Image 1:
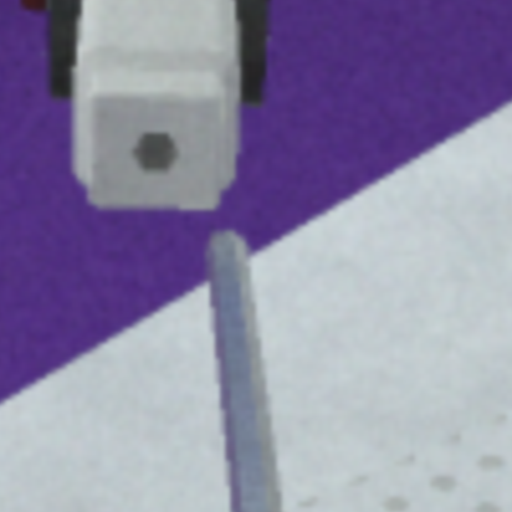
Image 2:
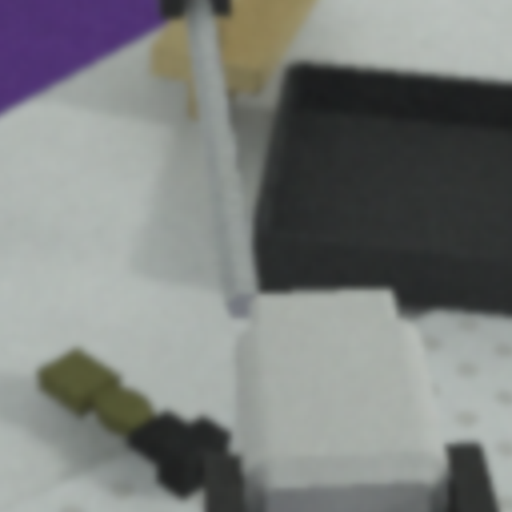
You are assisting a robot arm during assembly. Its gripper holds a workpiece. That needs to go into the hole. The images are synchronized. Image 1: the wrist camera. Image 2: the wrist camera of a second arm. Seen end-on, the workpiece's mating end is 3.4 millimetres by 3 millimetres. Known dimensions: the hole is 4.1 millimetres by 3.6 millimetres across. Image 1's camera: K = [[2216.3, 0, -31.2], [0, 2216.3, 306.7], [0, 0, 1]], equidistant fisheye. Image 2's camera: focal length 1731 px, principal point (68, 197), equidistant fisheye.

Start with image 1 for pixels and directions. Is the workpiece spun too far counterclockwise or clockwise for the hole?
Counterclockwise
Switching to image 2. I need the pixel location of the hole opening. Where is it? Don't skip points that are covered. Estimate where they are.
(320, 344)
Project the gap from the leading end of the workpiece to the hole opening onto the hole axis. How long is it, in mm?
11 mm
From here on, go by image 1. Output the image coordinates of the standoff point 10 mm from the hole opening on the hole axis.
(154, 204)
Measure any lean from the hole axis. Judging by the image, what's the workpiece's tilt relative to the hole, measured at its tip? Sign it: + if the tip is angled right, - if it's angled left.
-2°
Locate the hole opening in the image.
(155, 152)
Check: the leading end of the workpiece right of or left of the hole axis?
right
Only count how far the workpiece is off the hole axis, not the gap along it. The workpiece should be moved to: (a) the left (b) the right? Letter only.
a
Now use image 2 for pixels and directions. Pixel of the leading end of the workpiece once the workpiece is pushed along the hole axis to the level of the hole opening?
(248, 380)
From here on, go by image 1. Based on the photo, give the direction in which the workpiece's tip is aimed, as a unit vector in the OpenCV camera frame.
[0.05, -0.48, 0.87]
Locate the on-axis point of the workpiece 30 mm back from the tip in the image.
(249, 443)
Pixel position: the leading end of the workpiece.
(225, 247)
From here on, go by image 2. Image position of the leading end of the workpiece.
(242, 306)
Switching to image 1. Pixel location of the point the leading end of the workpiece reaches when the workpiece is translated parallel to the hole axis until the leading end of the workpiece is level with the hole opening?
(223, 189)
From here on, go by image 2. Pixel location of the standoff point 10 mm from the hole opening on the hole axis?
(311, 277)
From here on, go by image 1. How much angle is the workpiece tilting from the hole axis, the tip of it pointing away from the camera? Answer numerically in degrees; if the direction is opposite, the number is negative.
0
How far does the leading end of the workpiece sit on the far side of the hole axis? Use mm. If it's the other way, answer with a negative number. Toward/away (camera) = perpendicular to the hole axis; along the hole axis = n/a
4
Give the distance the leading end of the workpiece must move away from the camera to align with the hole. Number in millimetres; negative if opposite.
-4
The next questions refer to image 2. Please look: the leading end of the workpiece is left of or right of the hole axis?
left
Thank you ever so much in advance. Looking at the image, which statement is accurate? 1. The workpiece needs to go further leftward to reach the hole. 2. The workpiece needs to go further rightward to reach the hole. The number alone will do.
2
